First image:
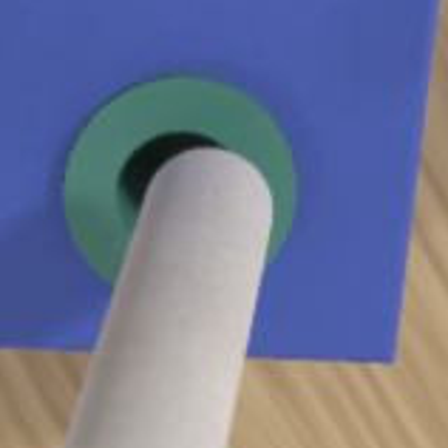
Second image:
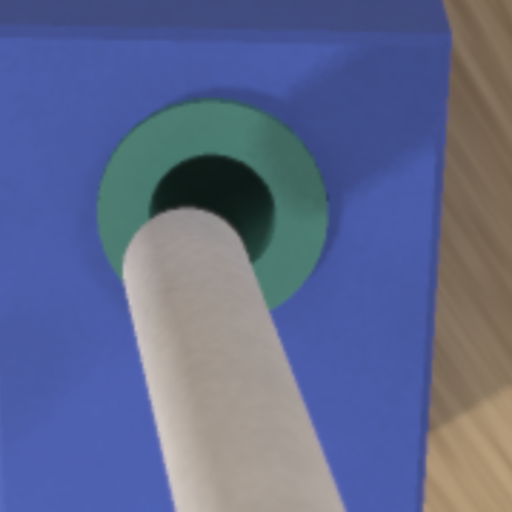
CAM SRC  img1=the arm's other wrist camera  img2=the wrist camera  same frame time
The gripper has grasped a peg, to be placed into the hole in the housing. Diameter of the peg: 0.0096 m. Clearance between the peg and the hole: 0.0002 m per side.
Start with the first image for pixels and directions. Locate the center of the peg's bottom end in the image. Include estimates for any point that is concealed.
x=208, y=210
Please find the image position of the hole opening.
x=180, y=195
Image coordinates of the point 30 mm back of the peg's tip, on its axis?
x=160, y=392
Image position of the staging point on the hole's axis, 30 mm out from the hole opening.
x=185, y=350
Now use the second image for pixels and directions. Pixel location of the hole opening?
x=212, y=216
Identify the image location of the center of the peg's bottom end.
x=185, y=270
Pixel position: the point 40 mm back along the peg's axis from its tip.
x=252, y=489
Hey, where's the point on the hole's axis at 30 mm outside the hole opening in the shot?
x=207, y=375
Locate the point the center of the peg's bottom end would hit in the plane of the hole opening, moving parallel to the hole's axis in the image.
x=187, y=234
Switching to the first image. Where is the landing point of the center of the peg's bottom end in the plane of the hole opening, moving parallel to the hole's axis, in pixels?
x=206, y=177
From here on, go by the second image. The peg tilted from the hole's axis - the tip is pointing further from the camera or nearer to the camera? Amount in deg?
further, 3°
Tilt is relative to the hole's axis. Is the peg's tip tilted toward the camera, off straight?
No.
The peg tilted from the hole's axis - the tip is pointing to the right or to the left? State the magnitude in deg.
left, 7°
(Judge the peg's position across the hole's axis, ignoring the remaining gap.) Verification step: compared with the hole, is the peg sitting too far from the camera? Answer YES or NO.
YES
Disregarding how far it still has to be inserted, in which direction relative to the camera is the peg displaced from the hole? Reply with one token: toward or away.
away
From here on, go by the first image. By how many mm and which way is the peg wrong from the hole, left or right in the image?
2.1 mm right
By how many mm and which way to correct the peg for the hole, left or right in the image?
2.1 mm left
